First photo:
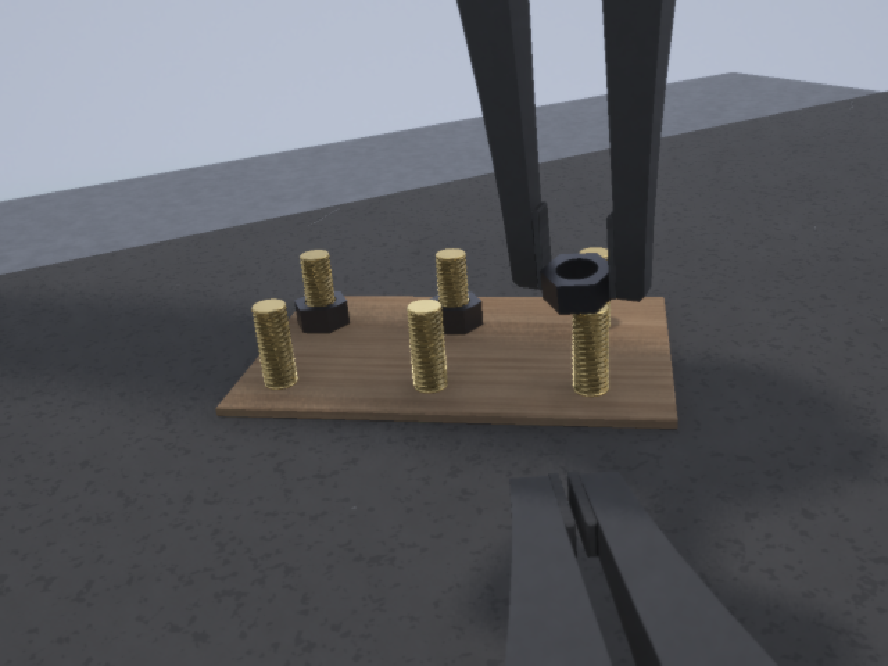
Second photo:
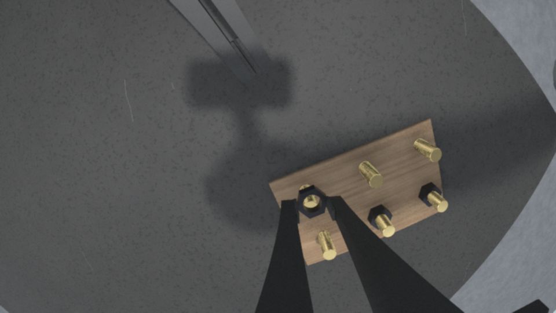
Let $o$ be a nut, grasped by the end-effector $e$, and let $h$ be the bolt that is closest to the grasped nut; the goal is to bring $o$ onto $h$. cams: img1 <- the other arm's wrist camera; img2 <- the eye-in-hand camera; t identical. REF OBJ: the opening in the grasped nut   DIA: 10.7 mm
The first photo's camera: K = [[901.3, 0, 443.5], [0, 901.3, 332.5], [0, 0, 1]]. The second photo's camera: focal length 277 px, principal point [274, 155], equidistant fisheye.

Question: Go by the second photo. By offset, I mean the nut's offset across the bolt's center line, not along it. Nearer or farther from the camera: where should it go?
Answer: farther
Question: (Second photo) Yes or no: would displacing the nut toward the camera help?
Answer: No
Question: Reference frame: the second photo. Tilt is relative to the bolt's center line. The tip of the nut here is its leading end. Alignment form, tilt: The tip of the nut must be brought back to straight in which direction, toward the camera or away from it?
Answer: The tip must be brought back 10° toward the camera.
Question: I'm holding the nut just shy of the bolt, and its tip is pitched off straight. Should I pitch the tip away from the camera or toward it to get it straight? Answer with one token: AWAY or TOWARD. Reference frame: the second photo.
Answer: TOWARD
